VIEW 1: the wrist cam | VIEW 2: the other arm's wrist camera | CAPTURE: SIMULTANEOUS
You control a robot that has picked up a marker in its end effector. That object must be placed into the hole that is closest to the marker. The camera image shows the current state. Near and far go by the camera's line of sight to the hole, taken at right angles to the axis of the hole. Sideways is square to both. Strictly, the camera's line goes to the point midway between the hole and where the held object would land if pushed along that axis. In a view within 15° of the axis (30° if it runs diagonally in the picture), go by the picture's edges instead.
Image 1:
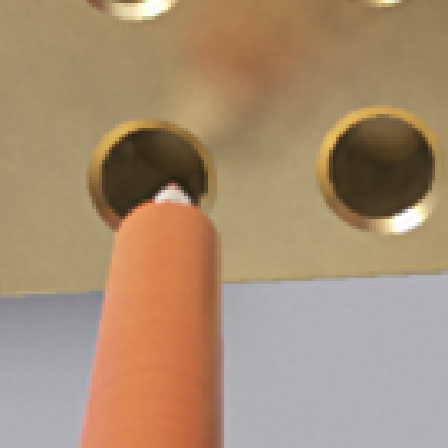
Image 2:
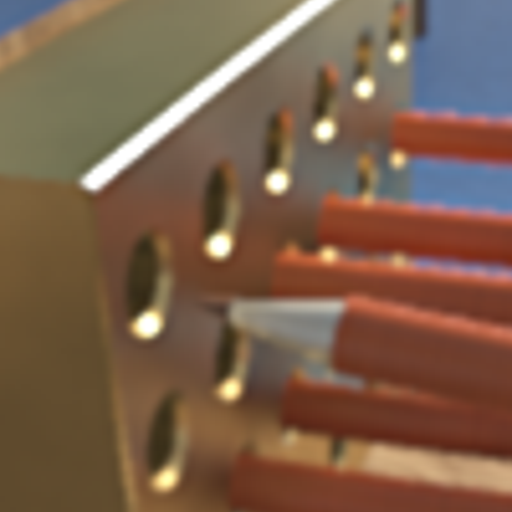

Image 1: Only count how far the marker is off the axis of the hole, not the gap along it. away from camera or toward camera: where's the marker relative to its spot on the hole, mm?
toward camera, 3.1 mm
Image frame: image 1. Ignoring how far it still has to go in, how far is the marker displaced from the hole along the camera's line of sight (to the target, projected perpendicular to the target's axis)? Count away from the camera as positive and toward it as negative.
-3.1 mm
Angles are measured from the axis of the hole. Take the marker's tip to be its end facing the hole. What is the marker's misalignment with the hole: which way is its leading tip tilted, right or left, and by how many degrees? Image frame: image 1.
Left, 5 degrees
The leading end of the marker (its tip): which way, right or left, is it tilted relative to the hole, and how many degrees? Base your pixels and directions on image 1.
Left, 5°
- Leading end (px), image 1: [173, 188]
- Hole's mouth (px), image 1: [152, 182]
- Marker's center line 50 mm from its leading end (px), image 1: [163, 317]
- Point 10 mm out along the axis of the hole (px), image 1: [144, 201]
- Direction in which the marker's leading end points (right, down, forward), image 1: [-0.09, -0.41, 0.91]
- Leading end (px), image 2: [199, 304]
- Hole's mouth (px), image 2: [149, 280]
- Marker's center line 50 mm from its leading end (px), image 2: [474, 364]
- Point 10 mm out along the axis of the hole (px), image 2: [201, 287]
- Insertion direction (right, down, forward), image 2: [-0.98, -0.10, 0.19]
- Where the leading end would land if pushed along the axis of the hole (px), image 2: [154, 298]
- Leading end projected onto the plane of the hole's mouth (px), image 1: [180, 172]
